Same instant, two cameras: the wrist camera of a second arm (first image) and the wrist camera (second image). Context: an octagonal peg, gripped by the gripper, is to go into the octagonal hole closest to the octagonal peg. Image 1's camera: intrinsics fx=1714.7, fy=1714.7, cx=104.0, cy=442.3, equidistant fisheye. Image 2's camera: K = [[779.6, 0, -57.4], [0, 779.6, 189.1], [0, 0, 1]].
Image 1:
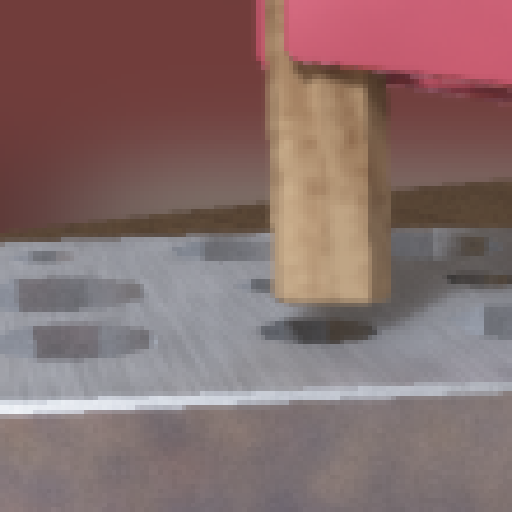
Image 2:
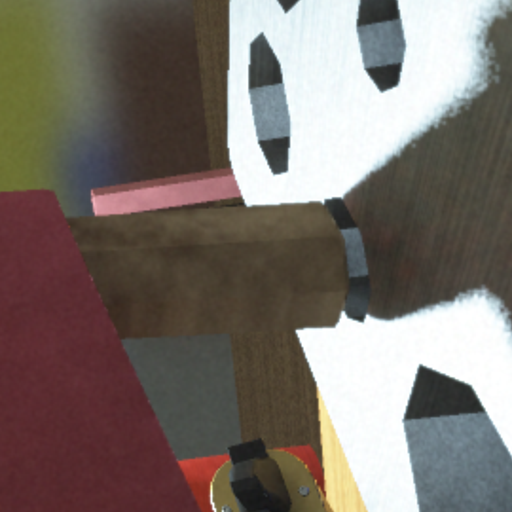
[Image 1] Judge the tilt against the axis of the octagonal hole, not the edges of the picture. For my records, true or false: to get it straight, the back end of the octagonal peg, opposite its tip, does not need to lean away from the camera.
True

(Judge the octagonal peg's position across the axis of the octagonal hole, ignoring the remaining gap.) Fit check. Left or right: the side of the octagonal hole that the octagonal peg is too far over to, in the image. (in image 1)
Right

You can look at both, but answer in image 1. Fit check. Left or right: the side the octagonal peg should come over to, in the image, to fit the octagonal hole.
Left

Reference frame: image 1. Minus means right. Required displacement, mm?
3 mm

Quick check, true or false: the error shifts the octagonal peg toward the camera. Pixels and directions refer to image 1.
False

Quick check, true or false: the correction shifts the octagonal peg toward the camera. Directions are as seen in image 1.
True
